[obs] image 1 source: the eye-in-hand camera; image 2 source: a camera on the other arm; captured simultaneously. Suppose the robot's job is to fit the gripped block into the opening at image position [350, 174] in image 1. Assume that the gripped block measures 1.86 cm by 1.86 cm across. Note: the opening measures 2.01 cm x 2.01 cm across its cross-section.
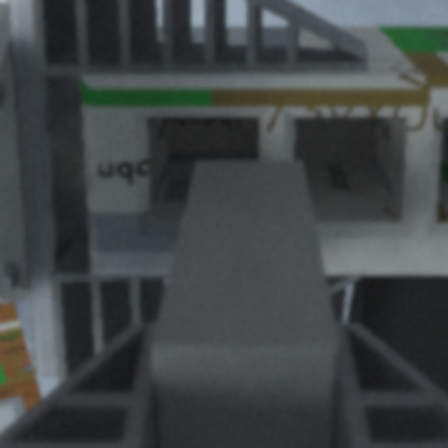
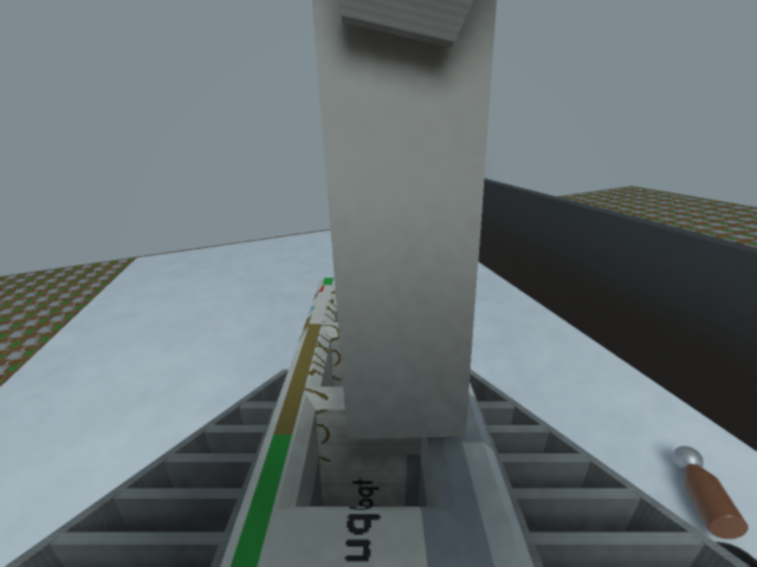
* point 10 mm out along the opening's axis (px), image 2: [370, 312]
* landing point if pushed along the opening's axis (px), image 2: [402, 407]
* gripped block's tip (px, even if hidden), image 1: [249, 209]
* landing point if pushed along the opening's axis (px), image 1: [249, 206]
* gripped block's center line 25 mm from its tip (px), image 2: [401, 272]
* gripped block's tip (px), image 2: [402, 401]
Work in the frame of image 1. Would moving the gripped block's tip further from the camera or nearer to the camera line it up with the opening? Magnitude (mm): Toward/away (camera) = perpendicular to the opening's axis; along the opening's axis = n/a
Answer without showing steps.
nearer, 2.8 mm
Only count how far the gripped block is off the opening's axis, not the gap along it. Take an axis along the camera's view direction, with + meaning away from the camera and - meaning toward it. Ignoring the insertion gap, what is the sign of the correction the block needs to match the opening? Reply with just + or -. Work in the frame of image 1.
-
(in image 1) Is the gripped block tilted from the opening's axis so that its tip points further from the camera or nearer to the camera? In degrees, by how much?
further, 1.9°
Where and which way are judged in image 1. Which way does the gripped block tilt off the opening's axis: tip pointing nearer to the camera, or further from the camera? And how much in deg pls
further, 1.9°
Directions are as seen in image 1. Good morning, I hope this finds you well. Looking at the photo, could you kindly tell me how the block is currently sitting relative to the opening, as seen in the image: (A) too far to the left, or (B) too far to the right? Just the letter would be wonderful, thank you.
A
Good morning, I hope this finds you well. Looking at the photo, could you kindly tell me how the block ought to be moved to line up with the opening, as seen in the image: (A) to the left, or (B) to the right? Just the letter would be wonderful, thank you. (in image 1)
B
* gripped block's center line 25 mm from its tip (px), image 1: [248, 264]
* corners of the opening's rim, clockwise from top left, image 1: [295, 120], [409, 120], [404, 227], [293, 227]
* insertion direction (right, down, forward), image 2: [0.00, 0.92, 0.39]
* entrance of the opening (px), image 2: [370, 352]
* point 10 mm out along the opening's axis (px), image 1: [357, 194]
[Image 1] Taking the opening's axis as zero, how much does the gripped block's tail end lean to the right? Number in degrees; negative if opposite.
0.0
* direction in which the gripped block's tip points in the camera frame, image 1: [0.01, -0.23, 0.97]
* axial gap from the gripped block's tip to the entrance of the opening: 1.3 mm
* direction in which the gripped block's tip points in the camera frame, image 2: [0.03, 0.92, 0.39]
